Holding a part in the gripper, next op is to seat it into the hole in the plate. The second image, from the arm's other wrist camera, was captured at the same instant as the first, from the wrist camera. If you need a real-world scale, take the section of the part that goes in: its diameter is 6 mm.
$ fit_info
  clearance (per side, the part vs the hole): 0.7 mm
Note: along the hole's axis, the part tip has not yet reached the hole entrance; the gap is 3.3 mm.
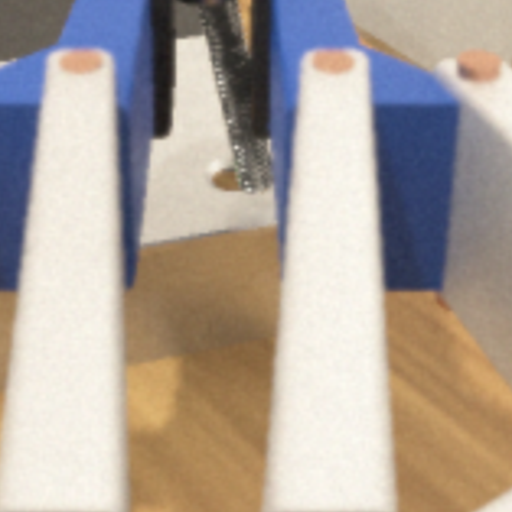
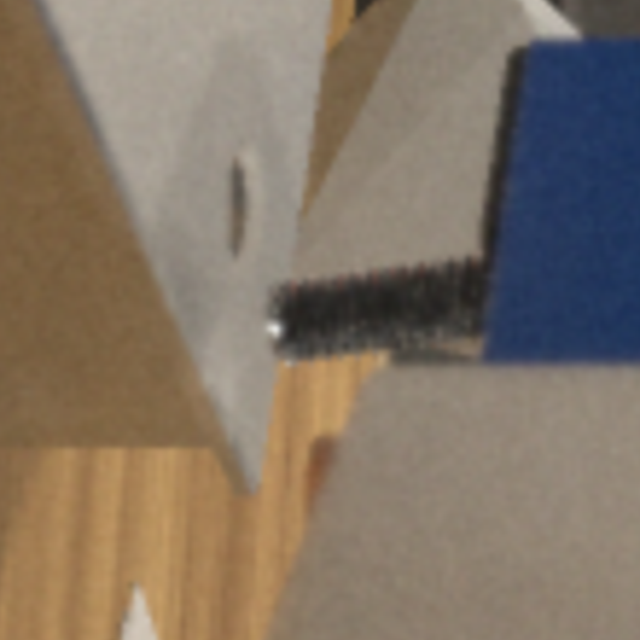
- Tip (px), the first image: (257, 183)
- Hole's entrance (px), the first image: (234, 174)
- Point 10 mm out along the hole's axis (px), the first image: (235, 120)
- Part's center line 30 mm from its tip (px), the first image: (219, 12)
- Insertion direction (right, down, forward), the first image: [0.00, 0.91, 0.41]
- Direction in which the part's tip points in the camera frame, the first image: [0.19, 0.90, 0.40]
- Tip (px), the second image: (280, 323)
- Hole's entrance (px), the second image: (246, 208)
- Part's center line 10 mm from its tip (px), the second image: (423, 303)
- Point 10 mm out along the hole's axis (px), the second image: (390, 208)
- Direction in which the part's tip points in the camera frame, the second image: [-0.98, 0.15, 0.15]
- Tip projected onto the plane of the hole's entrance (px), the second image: (231, 323)
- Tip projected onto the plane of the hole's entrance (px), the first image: (257, 201)
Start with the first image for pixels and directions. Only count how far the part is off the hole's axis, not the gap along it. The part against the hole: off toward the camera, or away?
toward the camera
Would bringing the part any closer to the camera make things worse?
Yes
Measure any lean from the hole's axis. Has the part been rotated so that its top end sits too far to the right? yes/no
no
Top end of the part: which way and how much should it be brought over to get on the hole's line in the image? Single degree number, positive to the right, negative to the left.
11°
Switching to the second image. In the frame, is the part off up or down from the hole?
down
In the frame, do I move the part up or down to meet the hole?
up
